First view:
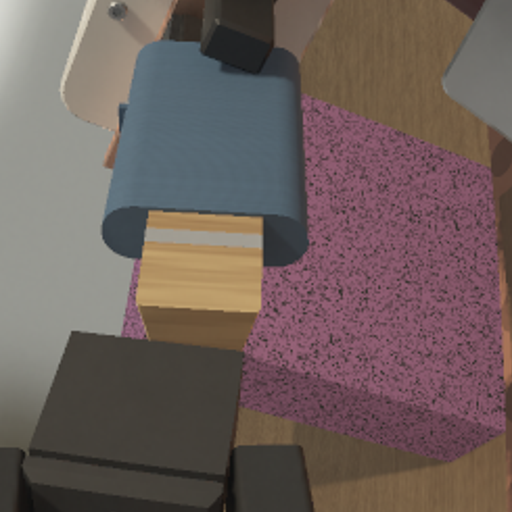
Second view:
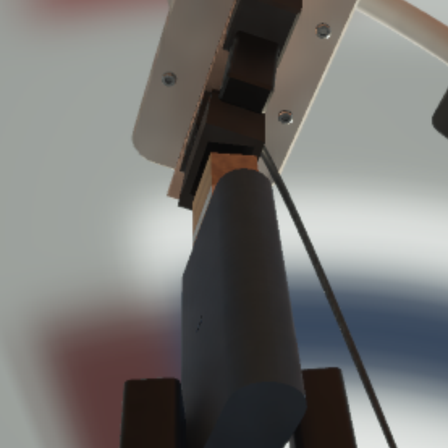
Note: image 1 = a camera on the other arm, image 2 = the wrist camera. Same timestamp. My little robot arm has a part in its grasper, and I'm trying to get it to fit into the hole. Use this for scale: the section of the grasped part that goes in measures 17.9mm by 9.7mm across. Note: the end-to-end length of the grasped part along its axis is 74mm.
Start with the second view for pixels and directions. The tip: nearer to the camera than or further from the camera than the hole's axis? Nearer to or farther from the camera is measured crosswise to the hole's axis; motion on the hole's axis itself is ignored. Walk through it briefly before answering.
The second view: tip at (222, 182), hole at (220, 174)
The first view: tip at (196, 331), hole at (156, 381)
Let g be the gap along the axis, d the offset away from the second view's camera, and s the offset to the right in the second view
s ≈ 0.7 mm
In the second view it looks 1.6 mm out along the axis: 0.43 g + 0.9 d = 1.6
In the first view it looks 8.5 mm out along the axis: 0.69 g + 0.03 d + 0.72 s = 8.5
Solving: g = 11.8 mm, d = -3.8 mm
Answer: nearer

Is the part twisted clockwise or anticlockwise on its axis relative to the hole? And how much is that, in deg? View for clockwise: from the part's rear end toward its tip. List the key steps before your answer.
Across its tip, its midline runs from (202, 177) to (241, 187)
Matched to the hole, that would run from (202, 177) to (241, 187)
So it's rolled about 0°
Answer: 0°

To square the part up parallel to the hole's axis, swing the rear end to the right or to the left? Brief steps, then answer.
Tip at (222, 182)
50 mm back along its center line: (232, 341)
If it were straight, that would be at (207, 316)
The difference has a component of 27.9 px to the right
At about 6.01 px/mm, that's 27.9 / 6.01 = 4.6 mm
Its rear end leans asin(4.6 / 50) = 5° that way, so its tip points to the left
Answer: left

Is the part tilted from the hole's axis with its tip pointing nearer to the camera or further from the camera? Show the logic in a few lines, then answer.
If it were straight, the part would be seen about 26° from end-on
It's seen about 32° from end-on
Its rear end leans 32 - 26 = 6° further from the camera, so its tip points nearer to the camera
Answer: nearer

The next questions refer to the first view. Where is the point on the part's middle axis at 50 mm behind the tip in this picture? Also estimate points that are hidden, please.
(212, 134)

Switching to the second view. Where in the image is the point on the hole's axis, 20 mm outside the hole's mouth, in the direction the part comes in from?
(215, 215)

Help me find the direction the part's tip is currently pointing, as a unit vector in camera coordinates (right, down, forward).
[-0.08, -0.59, 0.80]

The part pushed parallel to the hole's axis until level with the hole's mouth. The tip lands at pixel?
(224, 160)

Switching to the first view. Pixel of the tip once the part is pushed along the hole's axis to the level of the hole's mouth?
(185, 385)
